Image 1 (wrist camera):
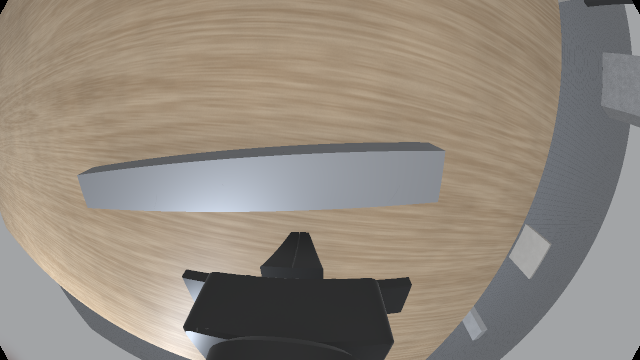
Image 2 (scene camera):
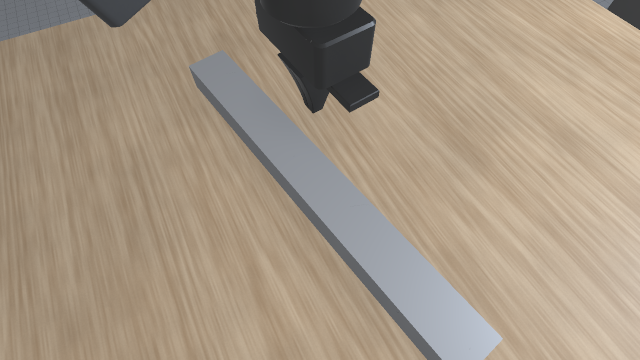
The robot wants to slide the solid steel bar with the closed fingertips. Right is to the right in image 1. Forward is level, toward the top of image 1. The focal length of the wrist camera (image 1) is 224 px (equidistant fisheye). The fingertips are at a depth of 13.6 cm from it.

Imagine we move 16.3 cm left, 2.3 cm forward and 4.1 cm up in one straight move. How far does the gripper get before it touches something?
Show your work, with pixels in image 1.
Path of the gripper's tip: (300, 237) to (74, 221)
Height above the table: 0.6 cm to 4.7 cm
Nothing is in the way.
Answer: All the way
